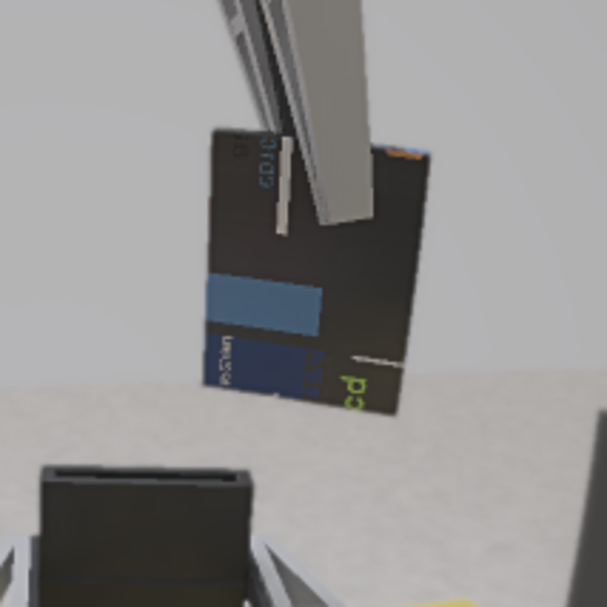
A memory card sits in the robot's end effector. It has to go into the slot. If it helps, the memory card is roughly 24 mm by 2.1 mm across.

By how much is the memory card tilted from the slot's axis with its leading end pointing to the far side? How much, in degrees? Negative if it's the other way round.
14
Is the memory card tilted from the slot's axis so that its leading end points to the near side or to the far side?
Far side
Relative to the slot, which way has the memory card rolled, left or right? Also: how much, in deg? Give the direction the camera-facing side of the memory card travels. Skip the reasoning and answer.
18° left
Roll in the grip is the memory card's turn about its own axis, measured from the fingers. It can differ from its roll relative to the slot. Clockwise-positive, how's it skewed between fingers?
+23°
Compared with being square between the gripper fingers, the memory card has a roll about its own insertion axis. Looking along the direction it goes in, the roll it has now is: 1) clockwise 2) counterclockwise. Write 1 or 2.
1
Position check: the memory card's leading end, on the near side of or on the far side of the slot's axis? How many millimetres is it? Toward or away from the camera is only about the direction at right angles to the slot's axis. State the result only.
12.1 mm to the near side
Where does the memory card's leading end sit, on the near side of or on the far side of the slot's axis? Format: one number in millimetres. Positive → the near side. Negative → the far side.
12.1
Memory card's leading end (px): x=299, y=398
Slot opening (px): x=146, y=474
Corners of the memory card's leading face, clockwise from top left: x=205, y=379, x=398, y=410, x=397, y=418, x=201, y=387
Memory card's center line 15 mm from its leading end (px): x=310, y=283
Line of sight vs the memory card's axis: 61°
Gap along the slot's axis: 15.1 mm
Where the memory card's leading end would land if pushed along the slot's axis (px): x=290, y=515
